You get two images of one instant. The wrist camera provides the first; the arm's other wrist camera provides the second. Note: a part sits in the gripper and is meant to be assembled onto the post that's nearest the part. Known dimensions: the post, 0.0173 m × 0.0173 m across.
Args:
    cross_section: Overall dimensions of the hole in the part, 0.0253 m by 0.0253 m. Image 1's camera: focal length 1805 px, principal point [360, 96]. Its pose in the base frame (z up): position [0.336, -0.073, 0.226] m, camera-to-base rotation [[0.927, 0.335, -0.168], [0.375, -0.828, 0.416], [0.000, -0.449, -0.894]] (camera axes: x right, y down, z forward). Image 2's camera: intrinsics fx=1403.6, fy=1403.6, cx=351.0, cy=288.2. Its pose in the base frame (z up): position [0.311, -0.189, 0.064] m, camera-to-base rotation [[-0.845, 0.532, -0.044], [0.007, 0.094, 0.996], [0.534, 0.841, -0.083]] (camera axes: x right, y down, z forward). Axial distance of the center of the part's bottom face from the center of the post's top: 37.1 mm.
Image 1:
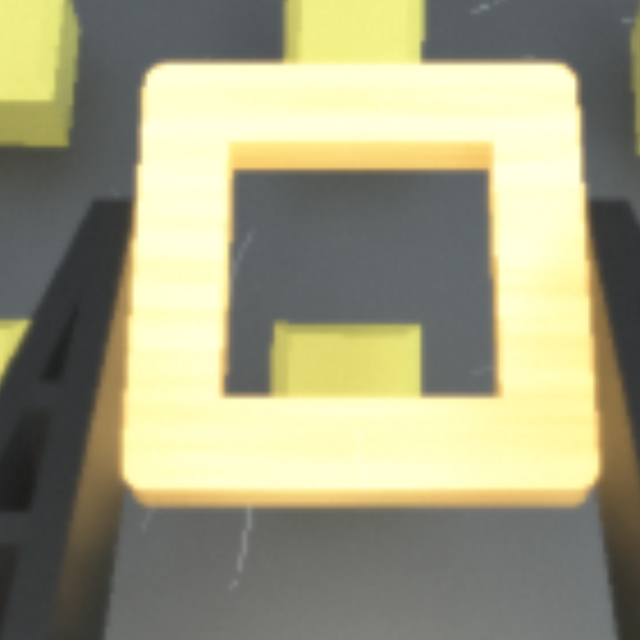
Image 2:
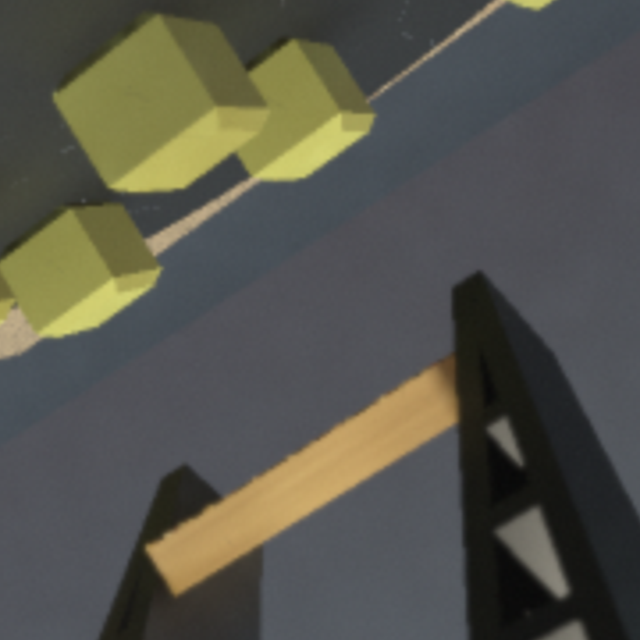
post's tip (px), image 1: [346, 390]
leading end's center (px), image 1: [360, 289]
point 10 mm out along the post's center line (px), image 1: [345, 362]
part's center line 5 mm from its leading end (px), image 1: [360, 270]
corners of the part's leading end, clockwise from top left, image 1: [153, 94], [567, 94], [591, 506], [129, 506]
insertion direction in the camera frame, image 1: [0.00, 0.45, 0.89]
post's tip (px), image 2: [200, 160]
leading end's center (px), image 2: [344, 422]
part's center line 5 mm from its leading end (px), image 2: [366, 456]
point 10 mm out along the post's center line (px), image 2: [242, 227]
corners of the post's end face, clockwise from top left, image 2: [136, 192], [219, 130], [261, 130], [183, 188]
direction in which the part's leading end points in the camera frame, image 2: [-0.53, -0.84, 0.08]
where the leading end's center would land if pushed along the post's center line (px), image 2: [184, 168]
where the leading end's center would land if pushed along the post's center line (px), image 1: [360, 404]
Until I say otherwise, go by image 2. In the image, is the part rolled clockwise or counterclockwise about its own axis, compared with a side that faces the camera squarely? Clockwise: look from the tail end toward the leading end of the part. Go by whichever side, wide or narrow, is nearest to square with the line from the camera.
counterclockwise
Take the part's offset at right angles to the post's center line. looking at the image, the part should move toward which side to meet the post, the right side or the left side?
the right side
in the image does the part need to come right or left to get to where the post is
right
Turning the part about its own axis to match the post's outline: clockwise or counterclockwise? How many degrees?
1° clockwise
